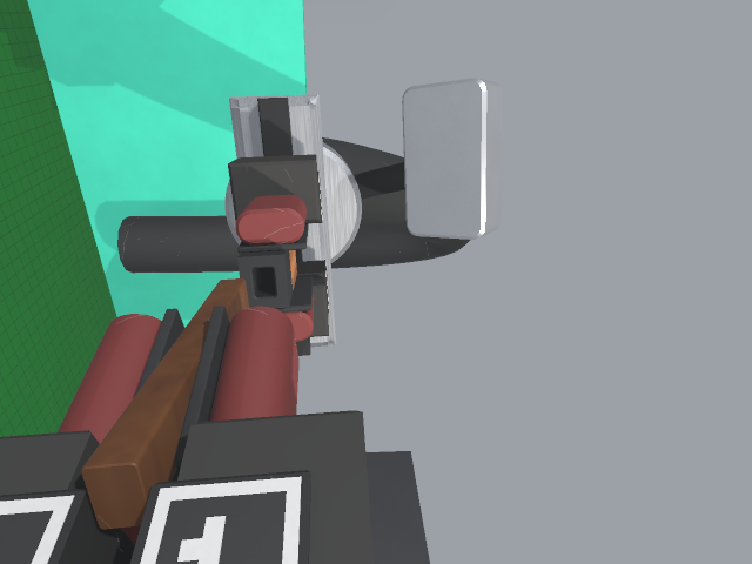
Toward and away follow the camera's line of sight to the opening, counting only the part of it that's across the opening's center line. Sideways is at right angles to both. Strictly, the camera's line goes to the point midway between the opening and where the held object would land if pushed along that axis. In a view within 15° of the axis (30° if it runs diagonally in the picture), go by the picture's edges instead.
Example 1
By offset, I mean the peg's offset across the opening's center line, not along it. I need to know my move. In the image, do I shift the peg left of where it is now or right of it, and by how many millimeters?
Right of it, 4.6 mm

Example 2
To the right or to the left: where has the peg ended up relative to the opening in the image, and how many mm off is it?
To the left, 4.6 mm

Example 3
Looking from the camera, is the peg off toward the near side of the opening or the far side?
Near side

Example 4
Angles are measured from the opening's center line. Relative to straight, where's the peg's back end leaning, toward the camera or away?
It's leaning away from the camera.

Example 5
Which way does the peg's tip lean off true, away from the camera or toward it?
Toward

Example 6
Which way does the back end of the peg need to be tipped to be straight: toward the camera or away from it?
The back end needs to be tipped toward the camera.
